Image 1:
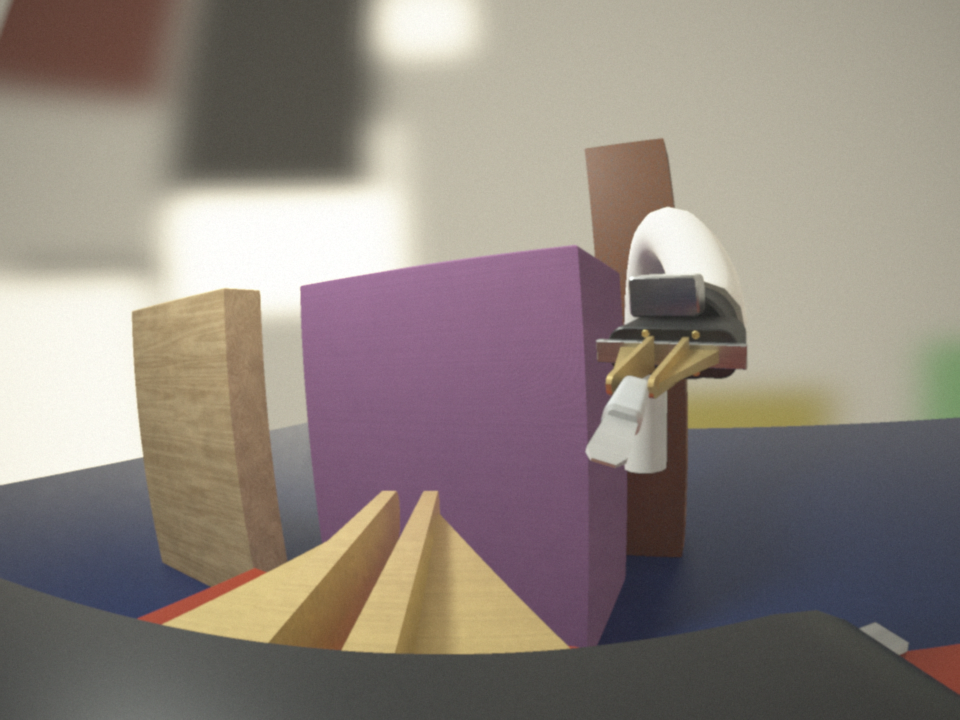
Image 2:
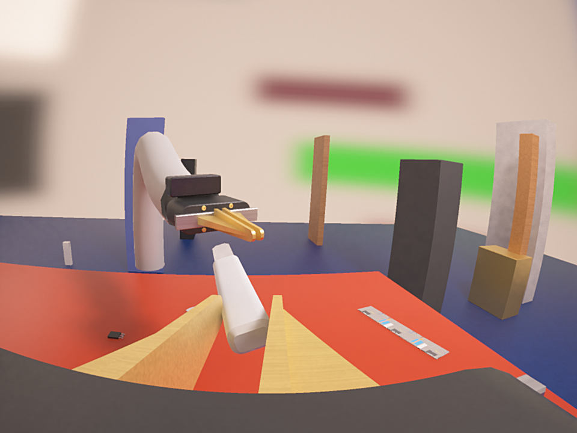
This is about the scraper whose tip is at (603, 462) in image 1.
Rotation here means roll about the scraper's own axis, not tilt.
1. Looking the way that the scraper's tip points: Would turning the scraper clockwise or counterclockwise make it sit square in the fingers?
clockwise

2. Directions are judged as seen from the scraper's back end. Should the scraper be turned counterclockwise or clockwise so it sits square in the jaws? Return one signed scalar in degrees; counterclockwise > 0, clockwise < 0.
-14

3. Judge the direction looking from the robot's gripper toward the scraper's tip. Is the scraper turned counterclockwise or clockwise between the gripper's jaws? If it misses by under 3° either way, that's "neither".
counterclockwise

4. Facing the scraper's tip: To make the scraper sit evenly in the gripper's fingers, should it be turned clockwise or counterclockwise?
counterclockwise
